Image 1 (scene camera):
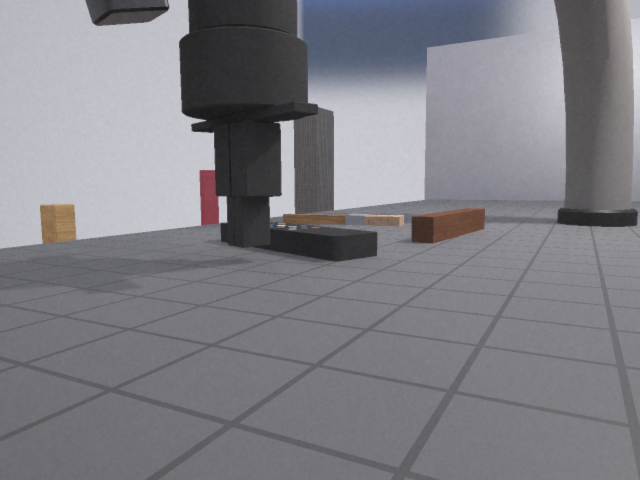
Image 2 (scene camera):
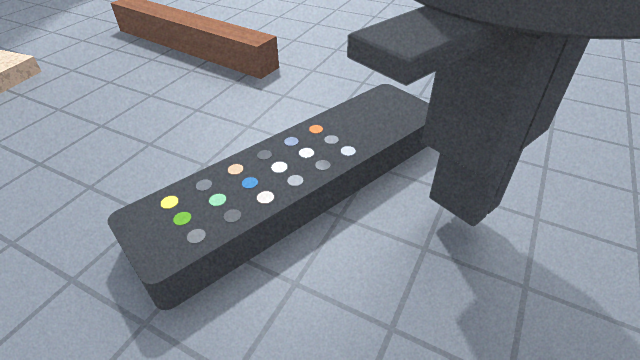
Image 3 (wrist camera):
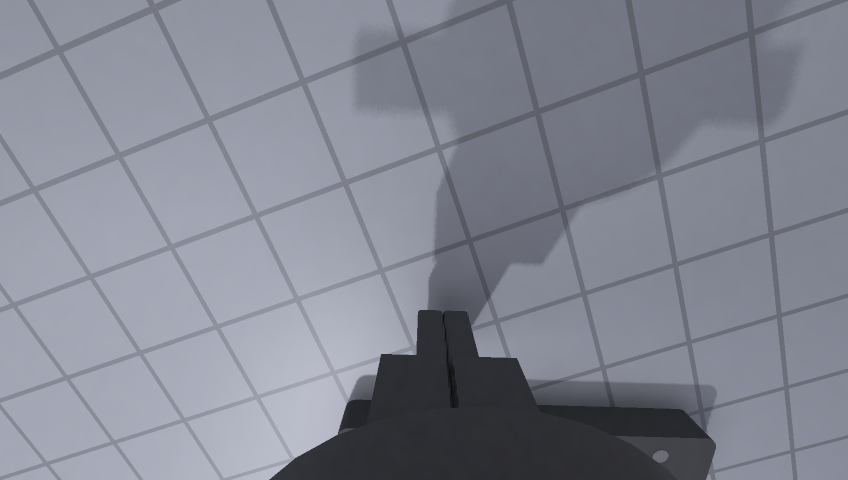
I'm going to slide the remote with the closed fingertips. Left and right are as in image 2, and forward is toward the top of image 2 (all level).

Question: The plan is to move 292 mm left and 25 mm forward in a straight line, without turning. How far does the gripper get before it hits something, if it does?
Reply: About 45 mm
